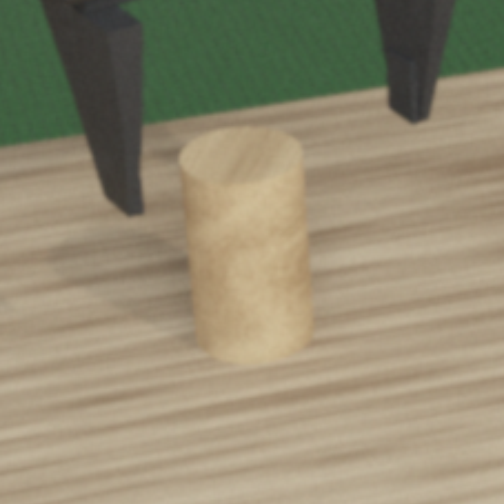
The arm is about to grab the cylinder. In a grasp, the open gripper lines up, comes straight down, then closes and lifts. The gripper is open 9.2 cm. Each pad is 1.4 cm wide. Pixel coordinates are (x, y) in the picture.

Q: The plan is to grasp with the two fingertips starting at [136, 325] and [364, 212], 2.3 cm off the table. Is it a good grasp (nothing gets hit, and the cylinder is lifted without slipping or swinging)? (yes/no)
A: yes
